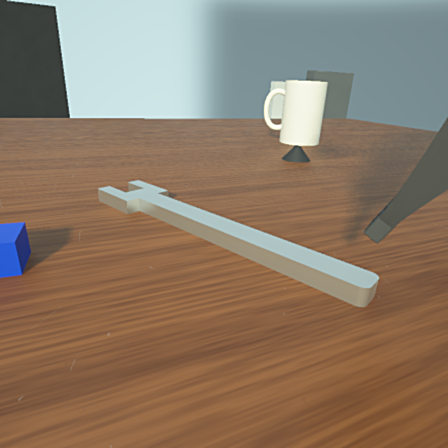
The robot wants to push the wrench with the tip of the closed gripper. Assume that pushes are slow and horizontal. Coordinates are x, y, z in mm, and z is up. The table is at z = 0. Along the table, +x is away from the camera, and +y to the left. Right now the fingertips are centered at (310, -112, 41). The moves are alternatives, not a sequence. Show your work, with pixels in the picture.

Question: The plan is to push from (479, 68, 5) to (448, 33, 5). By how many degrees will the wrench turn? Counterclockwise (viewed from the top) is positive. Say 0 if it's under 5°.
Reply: Center of mass: (199, 222)
Path: (111, 187) to (140, 198)
Looking along the push, its line passes 1 mm left of the center of mass.
That leaves almost no lever to turn it.
Answer: 0

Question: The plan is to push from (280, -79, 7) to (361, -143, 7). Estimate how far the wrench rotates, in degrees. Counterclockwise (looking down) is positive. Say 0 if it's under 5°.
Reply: Center of mass: (199, 222)
Path: (310, 330) to (377, 249)
Looking along the push, its line passes 117 mm right of the center of mass.
Pushing on the right turns it counterclockwise.
Answer: 24
